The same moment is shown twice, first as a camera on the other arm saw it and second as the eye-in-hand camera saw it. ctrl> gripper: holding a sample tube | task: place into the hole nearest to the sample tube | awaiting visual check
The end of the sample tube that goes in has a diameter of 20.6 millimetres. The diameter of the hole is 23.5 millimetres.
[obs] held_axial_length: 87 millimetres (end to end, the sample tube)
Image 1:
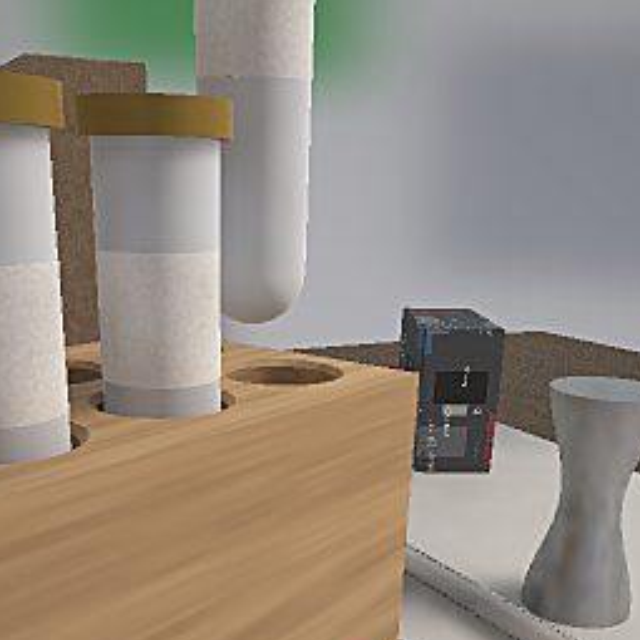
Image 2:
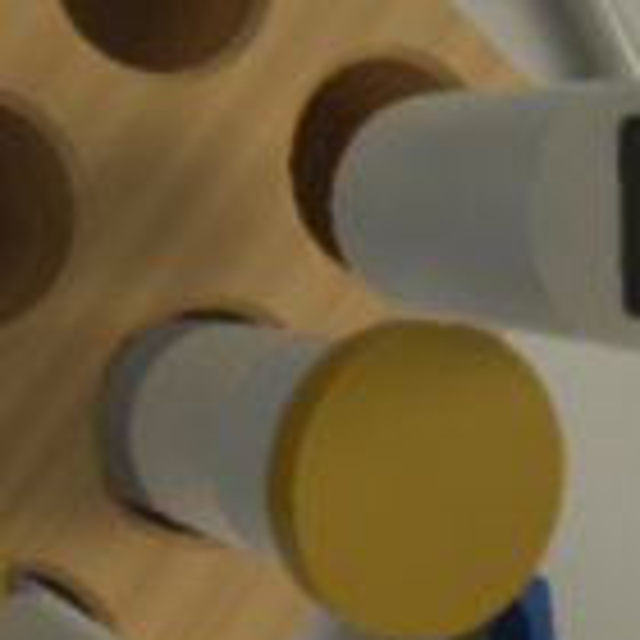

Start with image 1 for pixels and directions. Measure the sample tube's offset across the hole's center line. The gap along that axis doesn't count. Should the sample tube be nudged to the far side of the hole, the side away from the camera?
Yes

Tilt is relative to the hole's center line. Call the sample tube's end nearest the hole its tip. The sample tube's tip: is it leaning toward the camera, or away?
away

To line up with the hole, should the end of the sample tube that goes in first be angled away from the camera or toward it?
toward

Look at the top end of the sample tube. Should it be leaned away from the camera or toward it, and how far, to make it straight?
Away from the camera, 2.3 degrees

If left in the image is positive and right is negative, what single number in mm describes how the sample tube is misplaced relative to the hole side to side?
+5.9 mm

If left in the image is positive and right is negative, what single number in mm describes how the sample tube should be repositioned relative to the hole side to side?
-5.9 mm
